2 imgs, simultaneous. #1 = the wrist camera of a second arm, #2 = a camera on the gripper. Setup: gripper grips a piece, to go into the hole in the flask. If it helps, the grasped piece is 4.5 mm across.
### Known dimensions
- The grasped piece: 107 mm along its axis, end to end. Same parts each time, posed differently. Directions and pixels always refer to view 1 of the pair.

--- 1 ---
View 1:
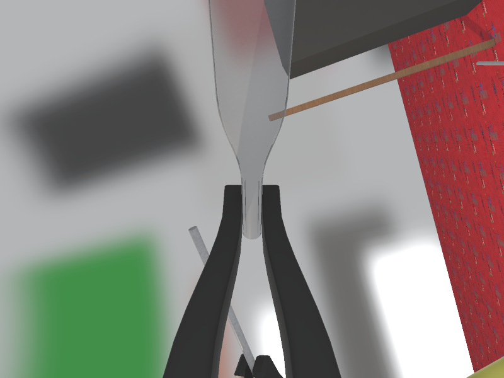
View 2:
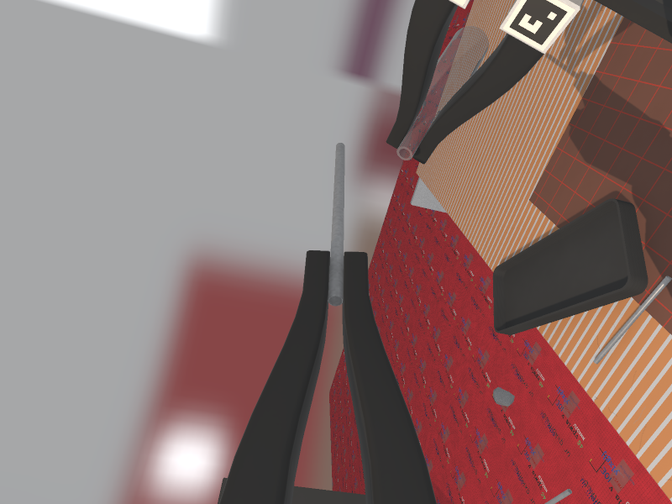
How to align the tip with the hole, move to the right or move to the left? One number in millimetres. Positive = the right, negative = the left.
+27.7

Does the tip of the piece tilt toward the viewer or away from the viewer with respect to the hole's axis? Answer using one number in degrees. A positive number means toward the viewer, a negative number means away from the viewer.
-26
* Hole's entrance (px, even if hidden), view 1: (252, 232)
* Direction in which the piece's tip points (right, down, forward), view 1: [-0.33, -0.90, -0.29]
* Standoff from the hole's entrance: 8.2 mm

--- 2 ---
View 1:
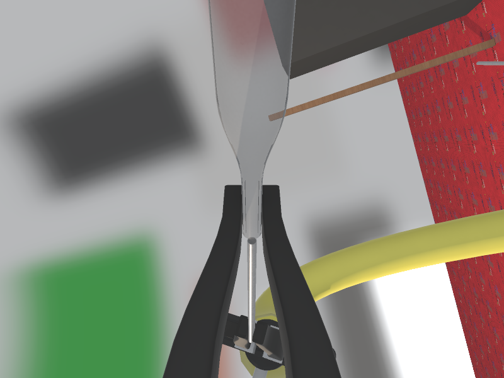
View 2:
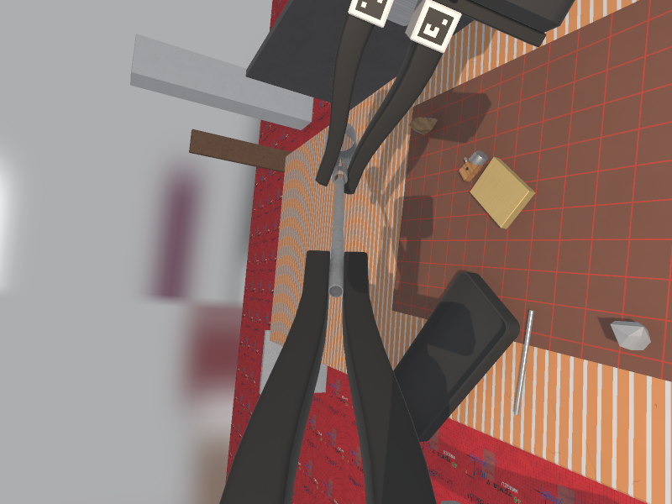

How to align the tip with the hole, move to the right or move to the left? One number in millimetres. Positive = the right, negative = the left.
0.0

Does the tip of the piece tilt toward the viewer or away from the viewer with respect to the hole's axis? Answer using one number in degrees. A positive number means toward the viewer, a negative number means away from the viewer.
0
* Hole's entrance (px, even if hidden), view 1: (252, 232)
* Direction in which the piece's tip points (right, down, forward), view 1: [0.00, -0.75, -0.66]
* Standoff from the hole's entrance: 6.0 mm

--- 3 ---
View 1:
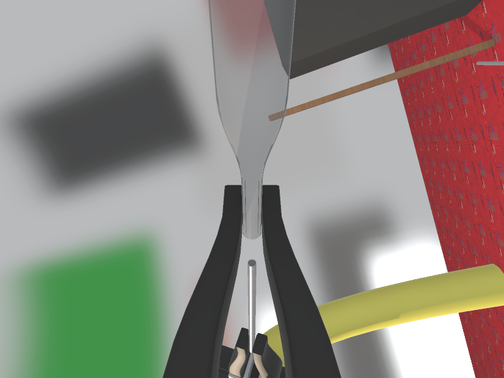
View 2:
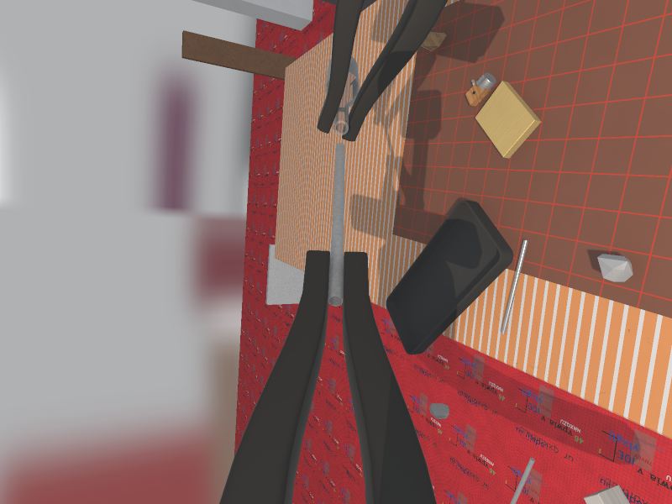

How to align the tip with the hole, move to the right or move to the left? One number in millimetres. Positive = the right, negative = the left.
0.0

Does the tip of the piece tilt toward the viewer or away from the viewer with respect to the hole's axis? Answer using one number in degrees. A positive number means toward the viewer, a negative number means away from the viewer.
0
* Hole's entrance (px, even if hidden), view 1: (252, 232)
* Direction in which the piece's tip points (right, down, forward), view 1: [0.00, -0.75, -0.66]
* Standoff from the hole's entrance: 23.5 mm

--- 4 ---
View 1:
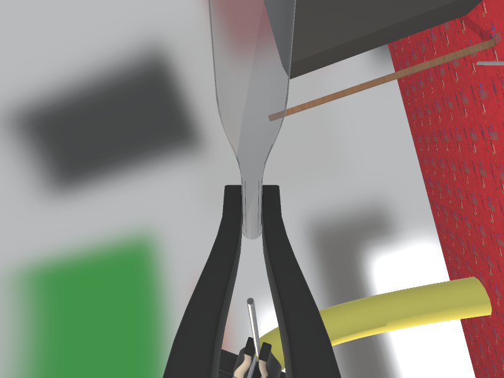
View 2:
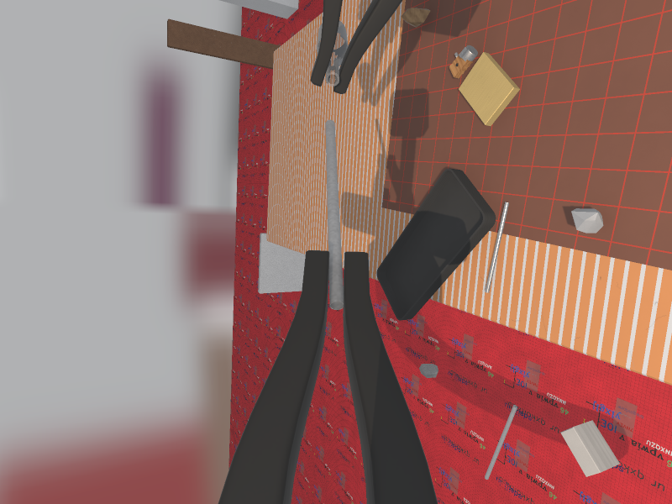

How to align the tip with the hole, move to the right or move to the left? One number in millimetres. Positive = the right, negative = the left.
+0.9

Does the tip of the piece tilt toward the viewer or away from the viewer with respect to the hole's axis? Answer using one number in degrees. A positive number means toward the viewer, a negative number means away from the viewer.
+6
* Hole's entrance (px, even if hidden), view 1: (252, 232)
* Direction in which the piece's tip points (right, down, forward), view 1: [-0.06, -0.68, -0.74]
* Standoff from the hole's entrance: 63.4 mm

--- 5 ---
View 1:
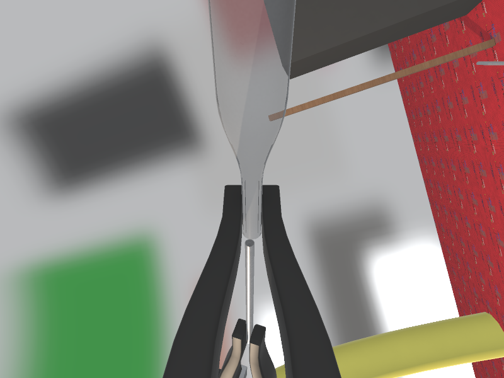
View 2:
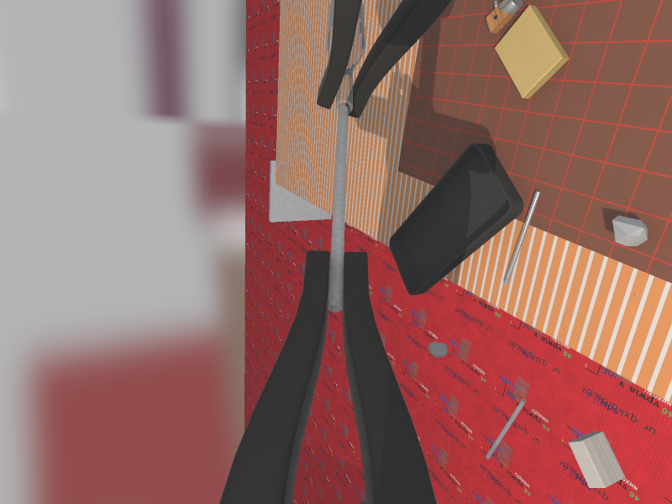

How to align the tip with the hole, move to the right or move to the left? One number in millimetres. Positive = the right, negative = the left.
+1.1

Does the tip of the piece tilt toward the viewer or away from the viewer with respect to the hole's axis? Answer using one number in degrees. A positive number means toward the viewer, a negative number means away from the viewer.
0
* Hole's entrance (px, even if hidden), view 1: (252, 232)
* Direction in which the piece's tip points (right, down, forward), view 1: [0.00, -0.74, -0.67]
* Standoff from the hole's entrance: 5.2 mm
